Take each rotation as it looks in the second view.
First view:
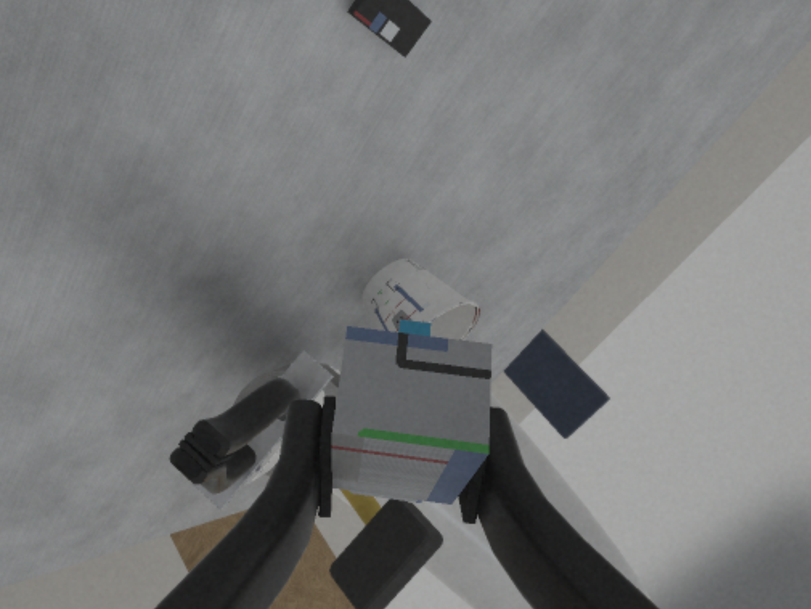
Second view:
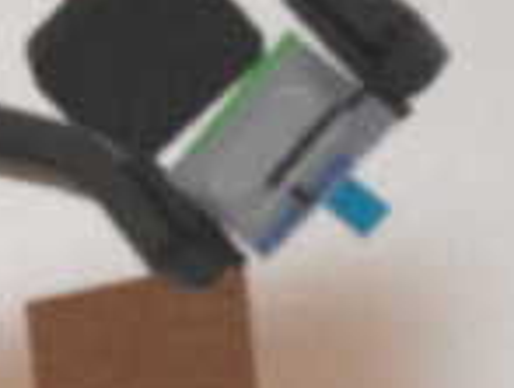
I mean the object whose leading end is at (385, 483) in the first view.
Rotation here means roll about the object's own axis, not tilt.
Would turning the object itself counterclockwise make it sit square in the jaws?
No
